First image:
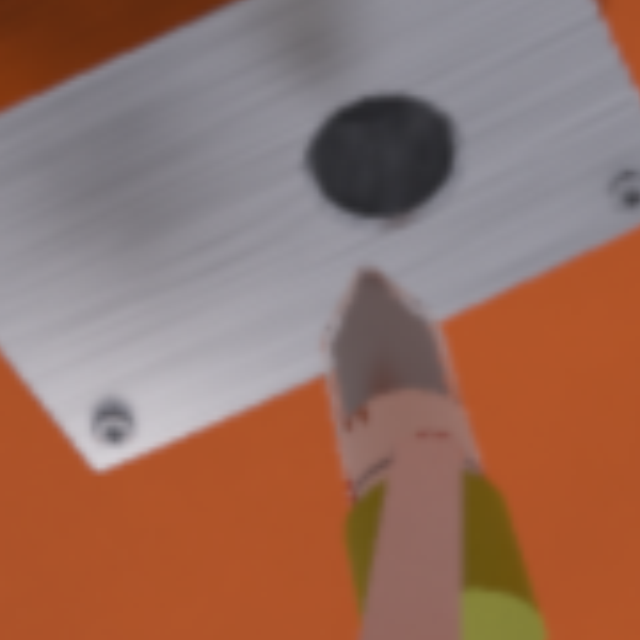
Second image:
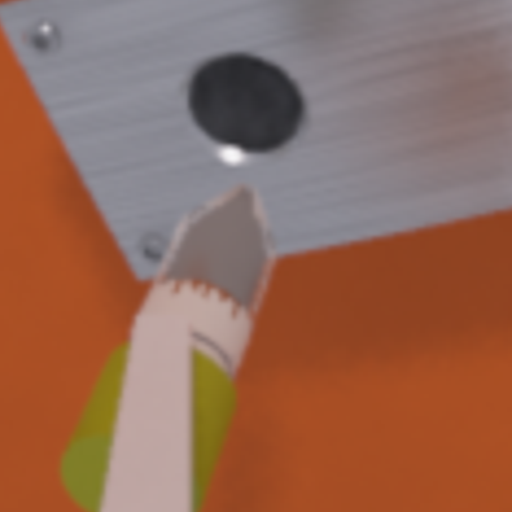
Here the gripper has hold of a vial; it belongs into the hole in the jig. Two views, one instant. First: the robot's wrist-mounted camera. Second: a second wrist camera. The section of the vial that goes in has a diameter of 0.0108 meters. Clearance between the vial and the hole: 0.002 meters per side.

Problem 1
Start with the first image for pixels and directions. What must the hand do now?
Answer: Move the vial 4.4 mm right. Then push it straight in.
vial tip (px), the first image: (366, 276)
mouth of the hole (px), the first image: (385, 164)
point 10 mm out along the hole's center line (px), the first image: (400, 220)
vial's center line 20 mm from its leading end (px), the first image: (400, 419)
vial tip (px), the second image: (246, 193)
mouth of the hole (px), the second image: (243, 109)
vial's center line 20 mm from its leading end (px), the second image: (202, 305)
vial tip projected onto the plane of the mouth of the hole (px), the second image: (278, 108)
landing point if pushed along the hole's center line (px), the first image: (342, 175)

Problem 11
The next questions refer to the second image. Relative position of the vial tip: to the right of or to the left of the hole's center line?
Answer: right

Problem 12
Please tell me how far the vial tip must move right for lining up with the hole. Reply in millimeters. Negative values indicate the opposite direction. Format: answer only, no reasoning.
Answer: -3.9
